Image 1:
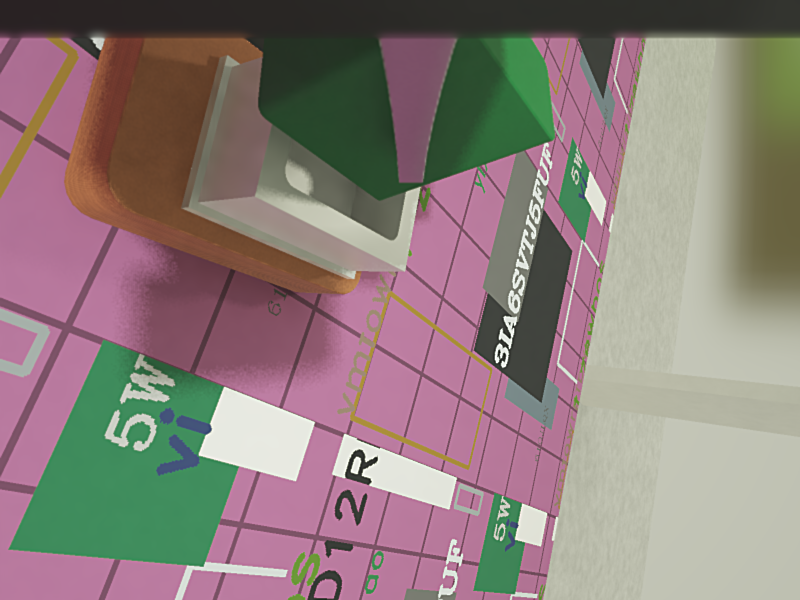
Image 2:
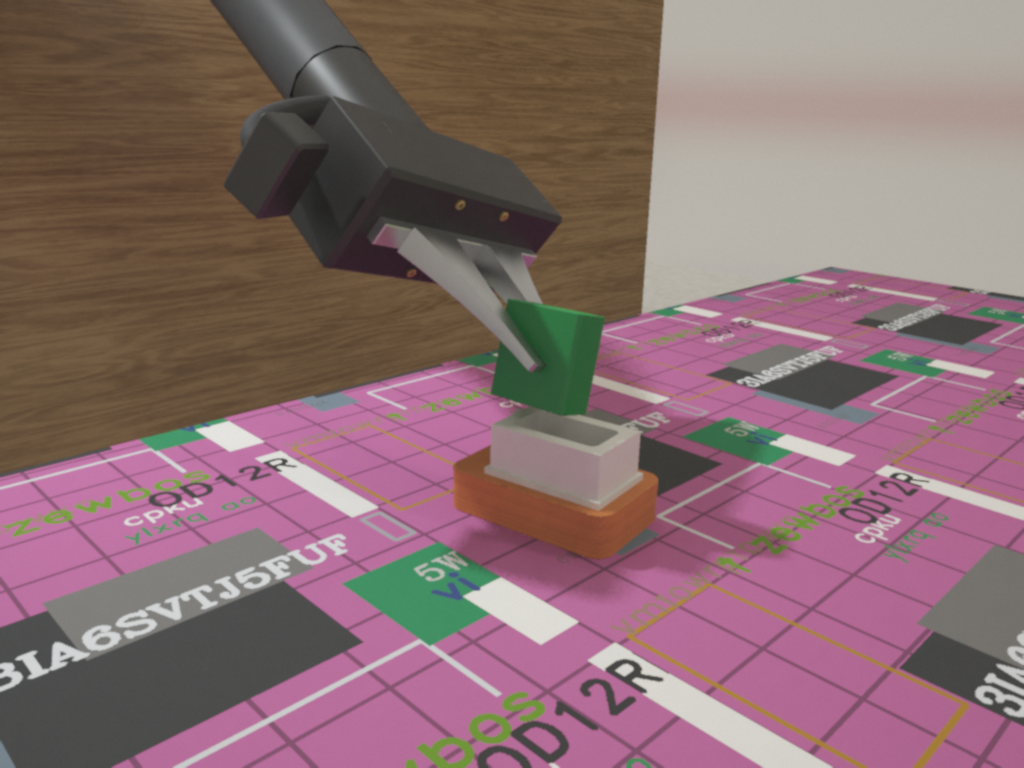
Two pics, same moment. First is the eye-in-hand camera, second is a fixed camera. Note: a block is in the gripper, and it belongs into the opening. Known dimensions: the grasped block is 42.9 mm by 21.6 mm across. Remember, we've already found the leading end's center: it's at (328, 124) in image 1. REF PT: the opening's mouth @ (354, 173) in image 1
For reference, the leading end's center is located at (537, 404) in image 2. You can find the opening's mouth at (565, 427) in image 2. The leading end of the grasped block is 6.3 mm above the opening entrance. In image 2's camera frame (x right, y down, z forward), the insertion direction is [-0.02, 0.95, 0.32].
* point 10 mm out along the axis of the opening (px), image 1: (384, 170)
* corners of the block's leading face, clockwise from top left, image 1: (264, 28), (383, 133), (382, 204), (255, 113)
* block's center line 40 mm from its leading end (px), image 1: (486, 53)
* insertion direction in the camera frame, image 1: [-0.80, -0.04, 0.60]
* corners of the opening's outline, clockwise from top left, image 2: (510, 423), (539, 410), (621, 431), (594, 447)
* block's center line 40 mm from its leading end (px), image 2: (553, 319)
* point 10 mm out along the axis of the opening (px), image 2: (566, 407)
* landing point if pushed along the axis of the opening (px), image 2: (537, 416)
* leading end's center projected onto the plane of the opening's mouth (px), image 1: (309, 128)

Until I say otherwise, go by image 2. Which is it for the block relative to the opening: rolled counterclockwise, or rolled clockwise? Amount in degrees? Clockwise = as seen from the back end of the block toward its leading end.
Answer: clockwise, 3°

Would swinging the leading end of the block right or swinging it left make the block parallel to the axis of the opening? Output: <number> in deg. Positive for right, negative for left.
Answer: 9

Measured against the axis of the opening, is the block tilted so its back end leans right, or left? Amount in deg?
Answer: right, 9°

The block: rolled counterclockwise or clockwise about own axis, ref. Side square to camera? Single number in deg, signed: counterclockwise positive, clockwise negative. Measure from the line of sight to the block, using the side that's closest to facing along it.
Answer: -34

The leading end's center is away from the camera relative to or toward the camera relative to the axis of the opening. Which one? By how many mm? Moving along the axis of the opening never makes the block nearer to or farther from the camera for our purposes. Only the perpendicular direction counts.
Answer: away, 12.7 mm

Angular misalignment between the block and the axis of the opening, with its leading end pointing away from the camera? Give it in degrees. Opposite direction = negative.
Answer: -11
